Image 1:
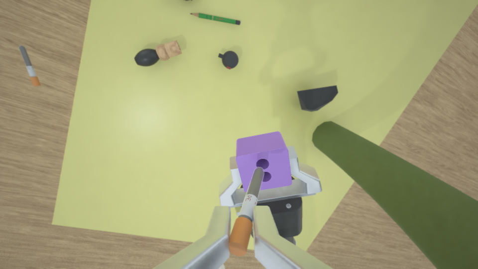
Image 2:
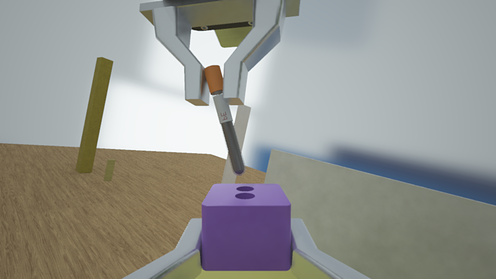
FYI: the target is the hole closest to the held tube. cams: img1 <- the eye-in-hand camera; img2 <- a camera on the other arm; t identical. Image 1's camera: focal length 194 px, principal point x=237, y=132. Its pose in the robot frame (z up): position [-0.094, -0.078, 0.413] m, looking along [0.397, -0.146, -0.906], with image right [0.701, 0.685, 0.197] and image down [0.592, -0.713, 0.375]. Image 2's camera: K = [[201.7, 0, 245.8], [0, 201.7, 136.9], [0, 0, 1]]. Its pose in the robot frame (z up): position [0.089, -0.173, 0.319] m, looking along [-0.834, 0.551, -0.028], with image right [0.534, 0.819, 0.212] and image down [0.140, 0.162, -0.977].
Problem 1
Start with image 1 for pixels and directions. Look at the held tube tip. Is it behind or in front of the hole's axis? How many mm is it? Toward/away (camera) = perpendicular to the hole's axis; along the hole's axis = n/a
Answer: 1.3 mm in front
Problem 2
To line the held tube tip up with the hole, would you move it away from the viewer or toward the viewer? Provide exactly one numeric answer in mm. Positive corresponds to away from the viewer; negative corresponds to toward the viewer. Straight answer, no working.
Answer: 1.3
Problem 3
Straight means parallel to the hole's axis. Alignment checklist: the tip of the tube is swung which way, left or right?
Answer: right
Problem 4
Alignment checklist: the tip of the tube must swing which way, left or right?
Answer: left
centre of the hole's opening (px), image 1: x=262, y=164
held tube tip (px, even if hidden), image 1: x=260, y=169
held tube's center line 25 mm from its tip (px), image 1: x=253, y=191
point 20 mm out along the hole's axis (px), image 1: x=265, y=180
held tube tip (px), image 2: x=240, y=175
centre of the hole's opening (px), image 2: x=245, y=188
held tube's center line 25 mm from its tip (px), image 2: x=229, y=133
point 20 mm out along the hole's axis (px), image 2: x=245, y=154
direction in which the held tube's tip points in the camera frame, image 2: [0.26, 0.97, -0.01]
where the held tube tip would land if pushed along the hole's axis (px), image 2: x=240, y=188
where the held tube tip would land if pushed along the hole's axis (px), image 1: x=259, y=163
